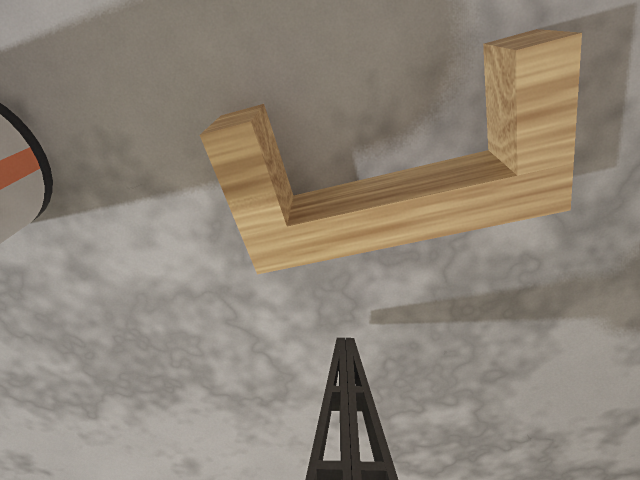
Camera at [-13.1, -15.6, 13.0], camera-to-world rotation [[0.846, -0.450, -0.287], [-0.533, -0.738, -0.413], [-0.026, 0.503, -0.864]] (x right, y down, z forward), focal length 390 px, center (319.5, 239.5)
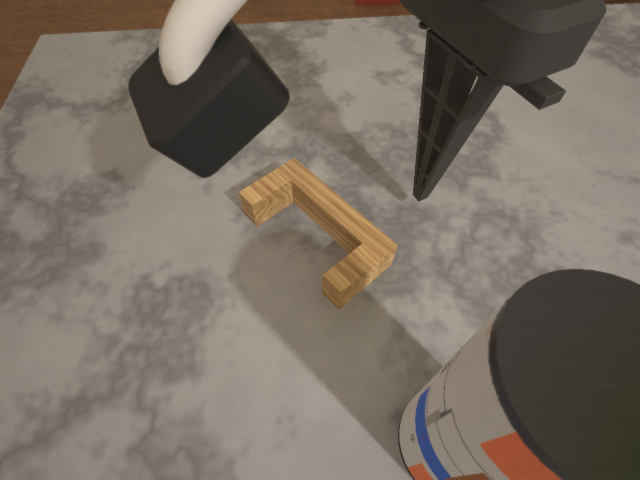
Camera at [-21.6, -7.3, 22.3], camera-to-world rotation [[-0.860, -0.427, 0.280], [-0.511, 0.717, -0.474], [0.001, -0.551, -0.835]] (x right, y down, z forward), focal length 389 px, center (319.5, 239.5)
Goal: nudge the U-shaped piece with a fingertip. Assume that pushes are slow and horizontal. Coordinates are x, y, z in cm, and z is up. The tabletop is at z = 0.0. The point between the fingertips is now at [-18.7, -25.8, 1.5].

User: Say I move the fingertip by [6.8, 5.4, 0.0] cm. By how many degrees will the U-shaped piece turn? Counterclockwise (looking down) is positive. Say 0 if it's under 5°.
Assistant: 21

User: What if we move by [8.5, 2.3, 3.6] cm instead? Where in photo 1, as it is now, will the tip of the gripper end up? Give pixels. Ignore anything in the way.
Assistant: [609, 262]

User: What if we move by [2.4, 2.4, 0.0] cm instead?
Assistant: [369, 278]

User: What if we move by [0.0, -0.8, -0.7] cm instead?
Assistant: [354, 345]

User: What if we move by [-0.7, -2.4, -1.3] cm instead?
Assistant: [357, 361]
